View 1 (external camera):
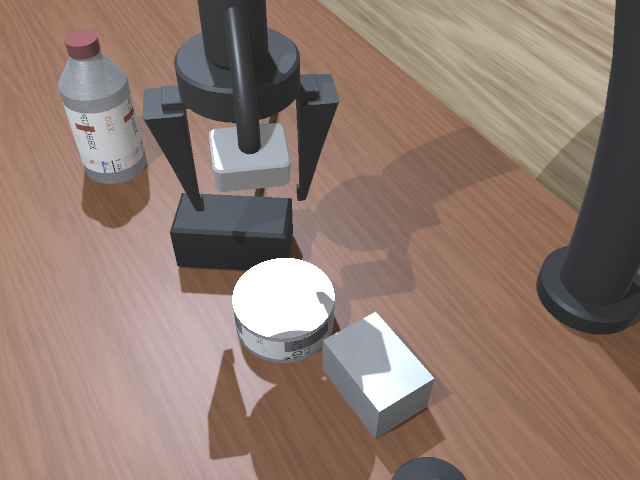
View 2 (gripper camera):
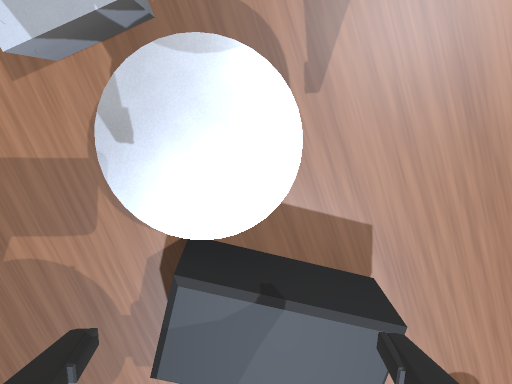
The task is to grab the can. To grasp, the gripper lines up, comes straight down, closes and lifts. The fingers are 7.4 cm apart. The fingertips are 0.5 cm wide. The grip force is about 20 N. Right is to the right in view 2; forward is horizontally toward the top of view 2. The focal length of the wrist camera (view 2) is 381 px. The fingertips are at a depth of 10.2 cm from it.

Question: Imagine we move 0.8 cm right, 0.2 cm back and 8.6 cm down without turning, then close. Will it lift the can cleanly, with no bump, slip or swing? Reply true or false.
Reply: false

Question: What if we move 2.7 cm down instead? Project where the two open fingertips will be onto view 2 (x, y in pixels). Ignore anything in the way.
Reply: (129, 285) and (350, 289)
